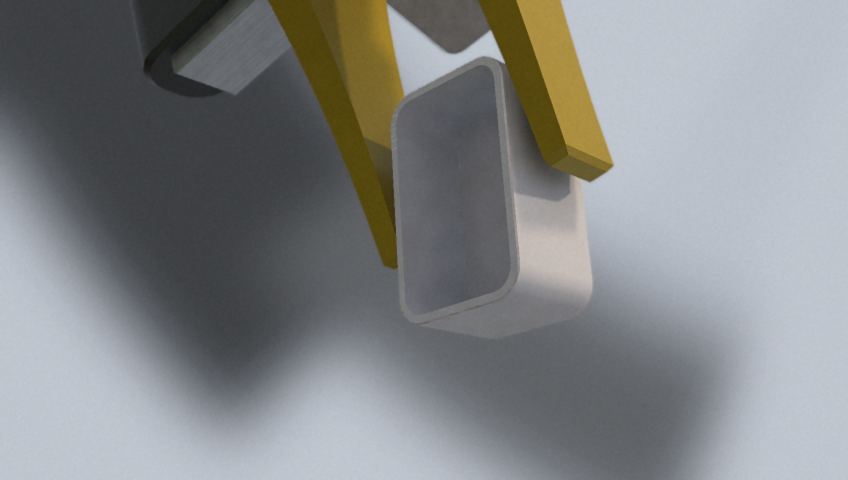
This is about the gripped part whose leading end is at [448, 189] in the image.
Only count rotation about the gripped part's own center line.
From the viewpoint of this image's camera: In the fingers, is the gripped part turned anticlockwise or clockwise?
clockwise

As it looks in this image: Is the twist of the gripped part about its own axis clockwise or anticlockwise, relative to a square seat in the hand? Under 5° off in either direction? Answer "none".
clockwise

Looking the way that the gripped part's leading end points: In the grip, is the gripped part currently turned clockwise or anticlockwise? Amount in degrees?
14.2° anticlockwise
